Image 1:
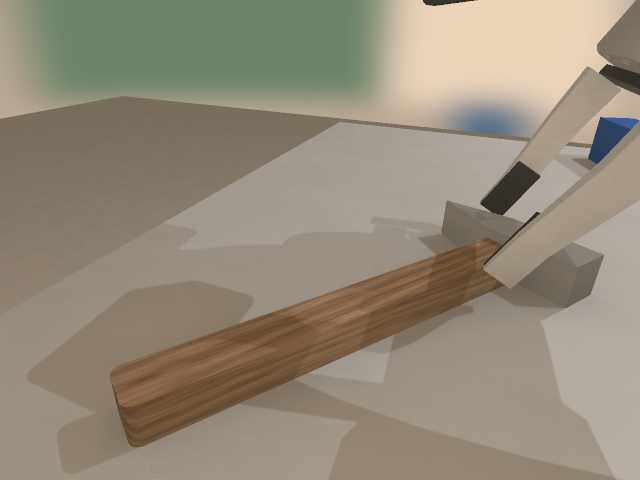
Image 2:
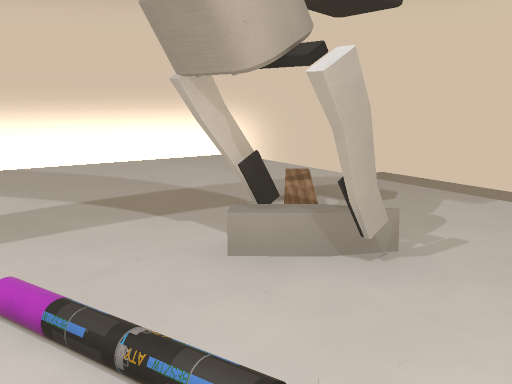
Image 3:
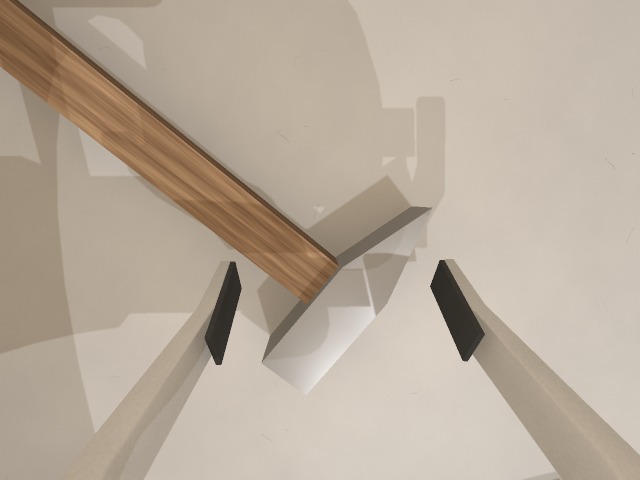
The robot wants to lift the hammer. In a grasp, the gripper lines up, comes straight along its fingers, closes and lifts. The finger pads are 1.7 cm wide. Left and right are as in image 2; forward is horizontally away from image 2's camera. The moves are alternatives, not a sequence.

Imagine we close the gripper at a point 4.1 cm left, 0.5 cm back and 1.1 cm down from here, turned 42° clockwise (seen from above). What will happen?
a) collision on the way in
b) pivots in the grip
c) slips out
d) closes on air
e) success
e

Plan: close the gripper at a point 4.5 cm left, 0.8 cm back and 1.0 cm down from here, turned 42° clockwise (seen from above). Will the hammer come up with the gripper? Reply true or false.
true

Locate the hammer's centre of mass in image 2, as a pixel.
[297, 224]

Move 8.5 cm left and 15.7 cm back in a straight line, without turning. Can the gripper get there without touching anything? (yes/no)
no
